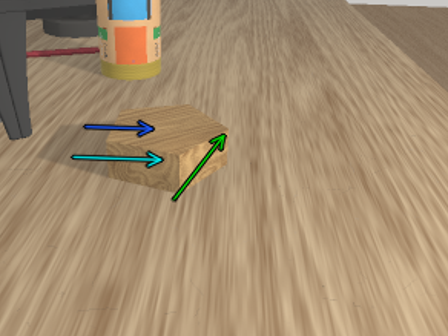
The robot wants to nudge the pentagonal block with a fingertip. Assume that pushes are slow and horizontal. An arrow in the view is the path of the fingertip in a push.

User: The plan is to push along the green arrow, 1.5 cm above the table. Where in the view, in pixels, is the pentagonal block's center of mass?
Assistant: (165, 144)

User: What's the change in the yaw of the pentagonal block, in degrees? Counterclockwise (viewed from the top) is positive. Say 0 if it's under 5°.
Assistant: 54
